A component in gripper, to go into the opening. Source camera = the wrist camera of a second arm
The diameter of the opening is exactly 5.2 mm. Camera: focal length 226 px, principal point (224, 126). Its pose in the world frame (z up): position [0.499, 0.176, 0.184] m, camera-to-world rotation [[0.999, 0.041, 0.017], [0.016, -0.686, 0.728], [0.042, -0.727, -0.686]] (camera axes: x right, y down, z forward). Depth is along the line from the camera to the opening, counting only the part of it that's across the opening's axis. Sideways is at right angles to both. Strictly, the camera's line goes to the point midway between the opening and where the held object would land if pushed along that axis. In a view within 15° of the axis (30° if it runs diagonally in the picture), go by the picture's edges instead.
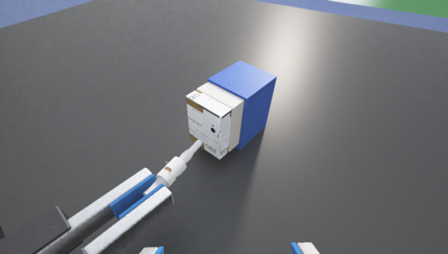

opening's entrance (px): (213, 130)
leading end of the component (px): (199, 142)
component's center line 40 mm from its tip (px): (166, 177)
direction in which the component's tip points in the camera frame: [0.53, -0.58, 0.62]
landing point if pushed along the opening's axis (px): (213, 131)

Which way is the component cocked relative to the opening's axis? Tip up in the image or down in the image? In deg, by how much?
up, 7°

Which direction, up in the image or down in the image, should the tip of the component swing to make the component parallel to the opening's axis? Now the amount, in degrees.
down, 7°

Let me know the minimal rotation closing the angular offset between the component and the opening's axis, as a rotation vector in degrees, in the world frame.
[-1, 1, -8]

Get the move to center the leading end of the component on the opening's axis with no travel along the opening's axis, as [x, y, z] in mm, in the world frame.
[-0.2, 0.2, 1.5]

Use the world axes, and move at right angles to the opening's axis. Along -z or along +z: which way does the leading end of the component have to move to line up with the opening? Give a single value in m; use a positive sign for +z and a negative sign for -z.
+0.0015

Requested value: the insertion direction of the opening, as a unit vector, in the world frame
[0.63, 0.78, 0.00]

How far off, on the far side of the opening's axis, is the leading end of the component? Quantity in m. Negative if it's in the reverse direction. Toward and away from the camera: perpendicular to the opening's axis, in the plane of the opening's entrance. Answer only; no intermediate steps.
+0.0011
